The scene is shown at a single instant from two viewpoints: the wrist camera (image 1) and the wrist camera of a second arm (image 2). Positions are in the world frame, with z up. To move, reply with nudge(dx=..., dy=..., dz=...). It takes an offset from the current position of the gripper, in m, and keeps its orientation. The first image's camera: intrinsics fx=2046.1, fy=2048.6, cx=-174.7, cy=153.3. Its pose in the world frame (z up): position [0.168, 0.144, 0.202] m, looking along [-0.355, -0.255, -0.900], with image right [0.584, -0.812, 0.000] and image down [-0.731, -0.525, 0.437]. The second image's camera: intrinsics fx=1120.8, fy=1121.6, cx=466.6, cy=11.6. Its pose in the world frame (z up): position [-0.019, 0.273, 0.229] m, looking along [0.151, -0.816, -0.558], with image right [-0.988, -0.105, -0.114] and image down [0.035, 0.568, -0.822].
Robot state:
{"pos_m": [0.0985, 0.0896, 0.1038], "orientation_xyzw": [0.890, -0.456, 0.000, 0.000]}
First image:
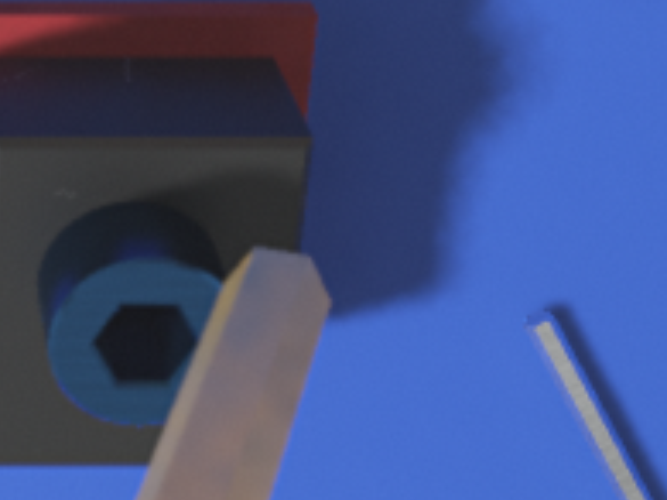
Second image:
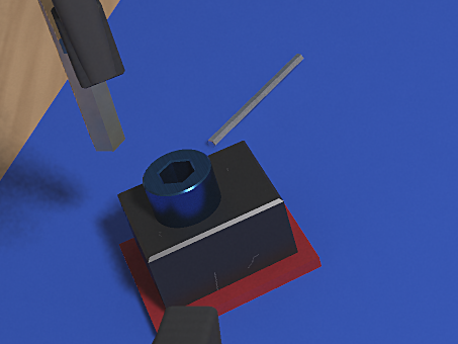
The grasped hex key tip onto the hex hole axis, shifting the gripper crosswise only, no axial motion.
nudge(dx=-0.0156, dy=-0.0003, dz=0.0000)
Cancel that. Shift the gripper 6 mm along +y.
nudge(dx=0.0000, dy=0.0060, dz=0.0000)
